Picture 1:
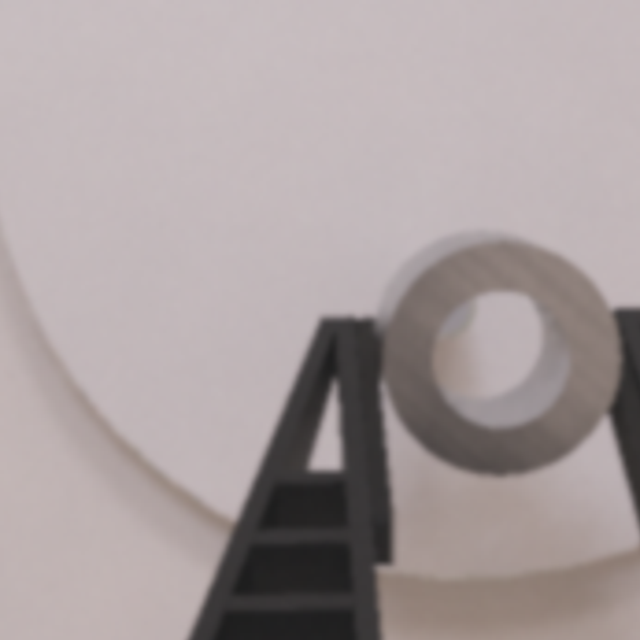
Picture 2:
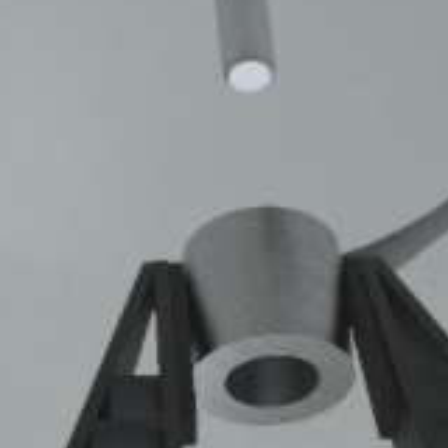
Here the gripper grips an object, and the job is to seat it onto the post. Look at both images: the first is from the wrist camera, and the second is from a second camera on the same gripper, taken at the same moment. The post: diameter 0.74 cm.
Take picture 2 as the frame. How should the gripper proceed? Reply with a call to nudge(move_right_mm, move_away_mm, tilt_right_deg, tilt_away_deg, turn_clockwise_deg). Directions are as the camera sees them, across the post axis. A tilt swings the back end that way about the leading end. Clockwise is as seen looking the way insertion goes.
nudge(1.1, 0.2, 0, 0, 0)
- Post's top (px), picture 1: (443, 306)
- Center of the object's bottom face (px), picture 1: (480, 336)
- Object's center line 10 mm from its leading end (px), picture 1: (491, 348)
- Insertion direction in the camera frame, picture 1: [0.04, -0.14, 0.99]
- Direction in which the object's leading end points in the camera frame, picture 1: [0.04, -0.14, 0.99]
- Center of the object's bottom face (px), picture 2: (260, 254)
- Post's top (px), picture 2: (249, 76)
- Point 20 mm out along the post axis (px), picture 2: (262, 187)
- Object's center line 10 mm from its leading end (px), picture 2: (266, 320)
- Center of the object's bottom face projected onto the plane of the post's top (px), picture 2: (242, 76)
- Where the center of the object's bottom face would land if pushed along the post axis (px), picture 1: (453, 306)
